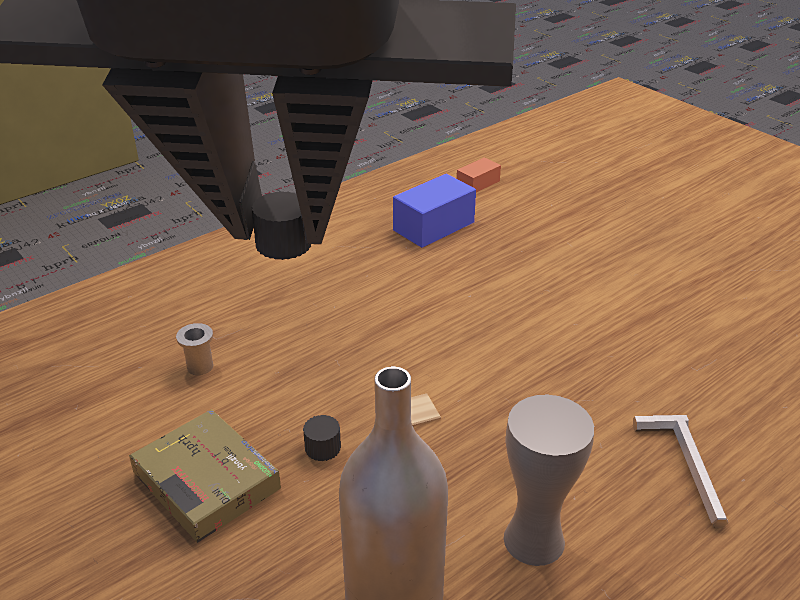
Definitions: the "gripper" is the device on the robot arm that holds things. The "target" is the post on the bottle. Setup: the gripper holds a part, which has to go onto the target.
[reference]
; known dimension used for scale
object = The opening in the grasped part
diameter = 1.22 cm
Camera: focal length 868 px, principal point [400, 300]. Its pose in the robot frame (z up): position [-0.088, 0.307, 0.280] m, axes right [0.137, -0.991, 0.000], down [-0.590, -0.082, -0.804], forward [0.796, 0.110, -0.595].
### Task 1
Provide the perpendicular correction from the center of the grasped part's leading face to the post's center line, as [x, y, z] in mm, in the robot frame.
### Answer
[-11.9, -32.7, 0.0]
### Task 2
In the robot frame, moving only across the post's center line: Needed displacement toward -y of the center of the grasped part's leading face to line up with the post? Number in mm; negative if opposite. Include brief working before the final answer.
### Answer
Move to the right ≈ 29.3 mm, along [0.22, -0.97, 0.00]
Move away from the viewer ≈ -18.9 mm, along [0.97, 0.22, 0.00]
y: 29.3 × -0.97 + -18.9 × 0.22 = -32.6 mm
=> +32.6
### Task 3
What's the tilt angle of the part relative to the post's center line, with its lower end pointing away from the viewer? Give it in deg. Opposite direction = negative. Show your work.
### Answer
If it were straight, the part would be seen about 57° from end-on
It's seen about 57° from end-on
Its upper end leans 57 - 57 = 0°
=> 0
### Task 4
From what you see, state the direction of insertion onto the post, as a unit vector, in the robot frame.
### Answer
[0.00, 0.00, -1.00]
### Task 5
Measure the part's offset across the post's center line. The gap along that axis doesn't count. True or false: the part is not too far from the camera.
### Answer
False
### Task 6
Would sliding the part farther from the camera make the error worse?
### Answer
Yes
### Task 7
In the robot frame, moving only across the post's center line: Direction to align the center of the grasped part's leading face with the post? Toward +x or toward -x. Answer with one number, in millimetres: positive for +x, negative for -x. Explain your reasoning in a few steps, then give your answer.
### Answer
Move to the right ≈ 29.3 mm, along [0.22, -0.97, 0.00]
Move away from the viewer ≈ -18.9 mm, along [0.97, 0.22, 0.00]
x: 29.3 × 0.22 + -18.9 × 0.97 = -11.9 mm
=> -11.9
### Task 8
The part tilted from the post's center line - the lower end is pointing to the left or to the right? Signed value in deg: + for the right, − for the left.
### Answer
-1
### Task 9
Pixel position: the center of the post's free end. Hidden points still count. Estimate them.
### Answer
[392, 378]
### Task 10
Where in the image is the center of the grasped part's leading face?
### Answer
[283, 243]
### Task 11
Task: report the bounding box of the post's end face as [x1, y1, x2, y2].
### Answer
[374, 366, 411, 390]
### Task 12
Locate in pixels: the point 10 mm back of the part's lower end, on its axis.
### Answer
[281, 213]
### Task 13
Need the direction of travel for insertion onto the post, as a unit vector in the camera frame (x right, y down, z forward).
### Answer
[0.00, 0.80, 0.60]
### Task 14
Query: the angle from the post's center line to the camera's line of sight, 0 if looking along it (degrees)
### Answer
48 deg
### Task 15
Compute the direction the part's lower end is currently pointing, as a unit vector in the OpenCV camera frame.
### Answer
[-0.02, 0.79, 0.61]
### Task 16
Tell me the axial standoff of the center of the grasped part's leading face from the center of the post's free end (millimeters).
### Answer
36.3 mm
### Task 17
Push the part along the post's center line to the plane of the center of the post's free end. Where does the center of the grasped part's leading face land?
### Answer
[293, 342]
